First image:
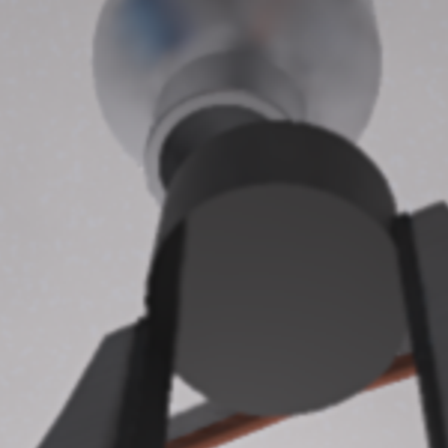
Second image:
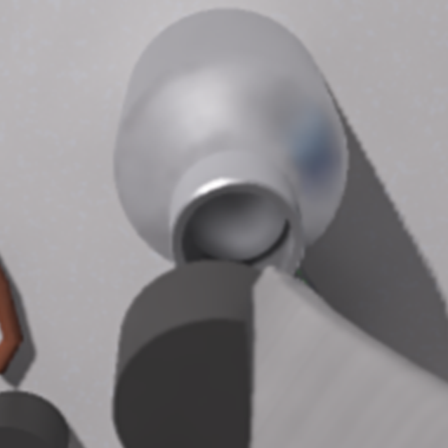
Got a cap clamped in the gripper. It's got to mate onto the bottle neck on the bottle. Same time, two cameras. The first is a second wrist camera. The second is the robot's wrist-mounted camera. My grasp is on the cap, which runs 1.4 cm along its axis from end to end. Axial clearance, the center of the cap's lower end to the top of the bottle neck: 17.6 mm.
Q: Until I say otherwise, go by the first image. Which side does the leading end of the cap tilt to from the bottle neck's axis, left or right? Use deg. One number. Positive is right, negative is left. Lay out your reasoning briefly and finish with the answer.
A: Leading end at (279, 229)
10 mm back along its center line: (278, 282)
If it were straight, that would be at (279, 284)
The difference has a component of 0.8 px left
At about 11.94 px/mm, that's 0.8 / 11.94 = 0.1 mm
Its back end leans asin(0.1 / 10) = 1° that way, so its leading end points right
Final answer: 1

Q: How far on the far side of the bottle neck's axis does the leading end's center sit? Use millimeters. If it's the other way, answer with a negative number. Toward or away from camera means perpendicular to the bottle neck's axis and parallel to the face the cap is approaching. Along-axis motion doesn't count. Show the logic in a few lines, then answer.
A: The first image: leading end at (279, 229), bottle neck at (226, 168)
The second image: leading end at (213, 344), bottle neck at (237, 244)
Let g be the gap along the axis, d the offset away from the first image's camera, and s the offset to the right in the first image
s ≈ 5.5 mm
In the first image it looks 5.0 mm out along the axis: 0.42 g + 0.91 d - 0.04 s = 5.0
In the second image it looks 11.2 mm out along the axis: 0.4 g - 0.82 d + 0.42 s = 11.2
Solving: g = 17.5 mm, d = -2.3 mm
Final answer: -2.3
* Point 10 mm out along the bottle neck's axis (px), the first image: (222, 211)
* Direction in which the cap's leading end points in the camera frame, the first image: [0.01, -0.43, 0.90]
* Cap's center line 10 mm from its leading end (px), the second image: (216, 391)
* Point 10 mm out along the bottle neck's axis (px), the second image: (240, 277)
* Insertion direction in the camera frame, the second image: [-0.01, -0.47, 0.88]
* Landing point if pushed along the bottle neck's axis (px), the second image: (211, 279)
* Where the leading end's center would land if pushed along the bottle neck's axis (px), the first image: (280, 150)
